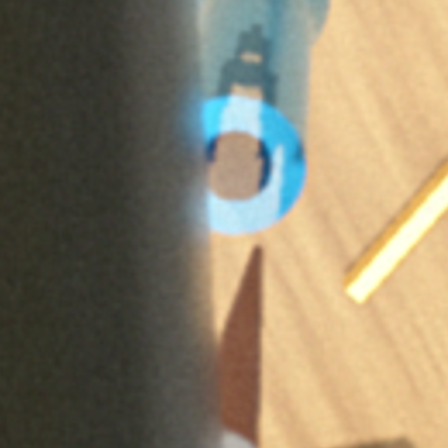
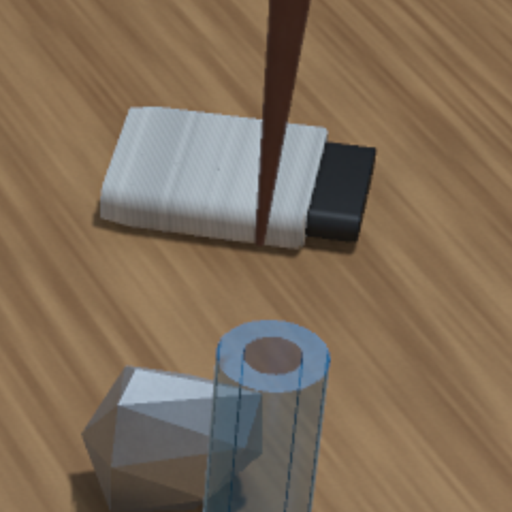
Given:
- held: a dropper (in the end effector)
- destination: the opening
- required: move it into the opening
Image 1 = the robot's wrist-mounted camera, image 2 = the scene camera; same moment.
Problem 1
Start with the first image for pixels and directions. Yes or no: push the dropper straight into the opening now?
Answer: No. Swing the dropper's back end 3° farther from the camera, pivoting on its tip. Shift the dropper 3 mm left and 3 mm closer to the camera. Then guide it straight in.
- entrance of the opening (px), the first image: [235, 166]
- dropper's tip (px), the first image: [257, 251]
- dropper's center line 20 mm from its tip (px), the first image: [243, 329]
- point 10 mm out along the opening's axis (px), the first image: [229, 202]
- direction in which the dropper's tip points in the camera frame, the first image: [0.01, -0.34, 0.94]
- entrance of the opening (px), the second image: [273, 355]
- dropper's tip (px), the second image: [259, 243]
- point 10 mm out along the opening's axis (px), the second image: [279, 288]
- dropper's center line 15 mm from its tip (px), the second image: [272, 138]
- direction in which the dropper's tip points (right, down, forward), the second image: [0.03, 0.68, 0.73]
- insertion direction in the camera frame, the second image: [0.04, 0.73, 0.68]
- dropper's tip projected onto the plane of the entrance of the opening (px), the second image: [250, 338]
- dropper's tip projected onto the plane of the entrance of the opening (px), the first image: [263, 197]
